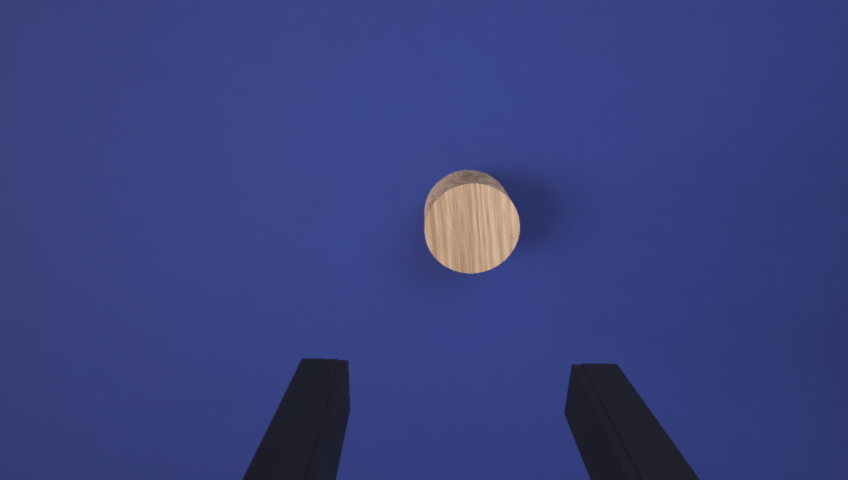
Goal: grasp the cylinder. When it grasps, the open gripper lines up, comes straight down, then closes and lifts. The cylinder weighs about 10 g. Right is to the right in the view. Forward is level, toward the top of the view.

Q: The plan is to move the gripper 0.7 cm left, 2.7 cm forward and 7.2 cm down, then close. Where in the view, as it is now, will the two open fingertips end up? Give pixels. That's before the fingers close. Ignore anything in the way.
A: [354, 194] and [499, 197]

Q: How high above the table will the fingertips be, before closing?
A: 0.9 cm

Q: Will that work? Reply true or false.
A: false

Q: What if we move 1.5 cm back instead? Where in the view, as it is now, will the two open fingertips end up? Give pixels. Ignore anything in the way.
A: [352, 433] and [561, 437]

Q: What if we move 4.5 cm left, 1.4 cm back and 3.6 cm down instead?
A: [227, 349] and [391, 352]

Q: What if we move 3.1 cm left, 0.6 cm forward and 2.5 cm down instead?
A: [250, 311] and [433, 315]

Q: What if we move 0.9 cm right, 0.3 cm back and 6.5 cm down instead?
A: [400, 278] and [542, 280]

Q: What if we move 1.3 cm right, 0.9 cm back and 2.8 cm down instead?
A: [408, 349] and [581, 352]

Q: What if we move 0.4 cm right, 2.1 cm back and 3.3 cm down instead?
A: [380, 372] and [543, 375]

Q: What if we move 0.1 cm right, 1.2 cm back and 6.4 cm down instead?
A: [378, 302] and [518, 304]
